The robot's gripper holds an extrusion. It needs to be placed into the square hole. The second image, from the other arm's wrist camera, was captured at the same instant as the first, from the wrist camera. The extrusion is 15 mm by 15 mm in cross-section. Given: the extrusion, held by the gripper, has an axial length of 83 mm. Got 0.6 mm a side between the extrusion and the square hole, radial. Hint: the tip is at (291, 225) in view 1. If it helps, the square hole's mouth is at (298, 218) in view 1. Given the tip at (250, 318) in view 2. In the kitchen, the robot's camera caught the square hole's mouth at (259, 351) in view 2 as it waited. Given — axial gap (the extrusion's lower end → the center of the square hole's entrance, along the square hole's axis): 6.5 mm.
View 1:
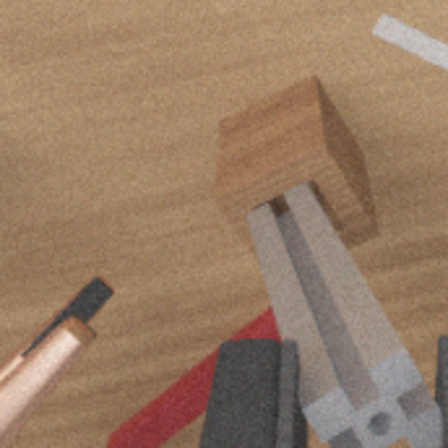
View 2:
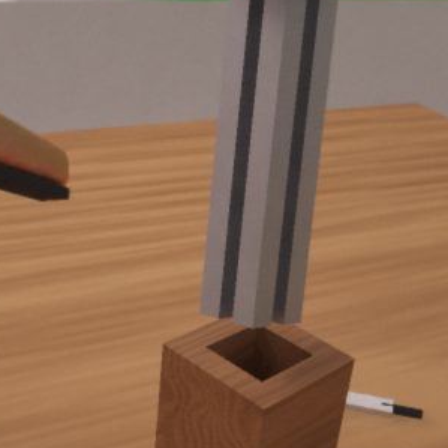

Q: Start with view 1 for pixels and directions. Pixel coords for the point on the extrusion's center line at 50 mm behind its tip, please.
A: (332, 317)
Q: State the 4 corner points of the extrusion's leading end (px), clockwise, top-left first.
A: (246, 214), (305, 181), (336, 236), (278, 269)
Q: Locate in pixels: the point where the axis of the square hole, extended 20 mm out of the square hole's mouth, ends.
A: (303, 274)
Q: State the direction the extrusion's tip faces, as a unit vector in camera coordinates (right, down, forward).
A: [-0.21, -0.15, 0.97]
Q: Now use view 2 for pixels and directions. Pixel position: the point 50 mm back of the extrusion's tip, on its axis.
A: (276, 70)
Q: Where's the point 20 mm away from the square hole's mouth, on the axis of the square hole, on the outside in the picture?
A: (271, 266)
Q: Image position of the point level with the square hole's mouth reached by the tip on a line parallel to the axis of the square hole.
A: (246, 344)
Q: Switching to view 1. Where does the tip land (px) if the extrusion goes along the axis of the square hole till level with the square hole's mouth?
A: (290, 208)
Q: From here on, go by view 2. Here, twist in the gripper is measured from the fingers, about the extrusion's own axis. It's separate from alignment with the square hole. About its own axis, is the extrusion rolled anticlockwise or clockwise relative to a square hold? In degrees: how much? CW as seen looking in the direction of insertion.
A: Anticlockwise, 26°
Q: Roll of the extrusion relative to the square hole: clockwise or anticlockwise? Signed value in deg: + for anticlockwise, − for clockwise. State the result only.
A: -2
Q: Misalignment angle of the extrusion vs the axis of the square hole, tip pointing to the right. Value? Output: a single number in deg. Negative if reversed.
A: 2
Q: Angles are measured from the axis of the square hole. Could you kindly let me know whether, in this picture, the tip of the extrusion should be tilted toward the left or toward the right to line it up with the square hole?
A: The tip should be tilted toward the left.
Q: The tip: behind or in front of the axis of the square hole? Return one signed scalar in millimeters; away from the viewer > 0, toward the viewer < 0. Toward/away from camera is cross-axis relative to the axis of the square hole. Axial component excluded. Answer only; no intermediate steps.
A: 1.9
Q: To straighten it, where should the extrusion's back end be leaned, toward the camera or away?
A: It should be leaned toward the camera.
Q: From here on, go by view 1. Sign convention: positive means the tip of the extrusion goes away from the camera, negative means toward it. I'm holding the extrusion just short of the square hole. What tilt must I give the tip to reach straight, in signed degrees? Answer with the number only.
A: -19
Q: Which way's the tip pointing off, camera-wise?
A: Away from the camera.
